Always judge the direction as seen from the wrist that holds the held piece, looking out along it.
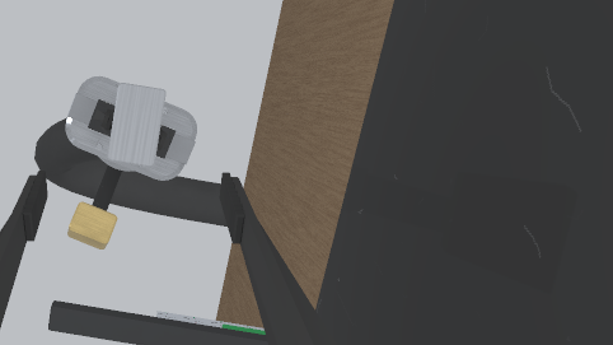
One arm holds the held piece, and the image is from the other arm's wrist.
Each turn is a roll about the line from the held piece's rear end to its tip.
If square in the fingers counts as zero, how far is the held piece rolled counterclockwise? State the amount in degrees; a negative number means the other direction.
-13
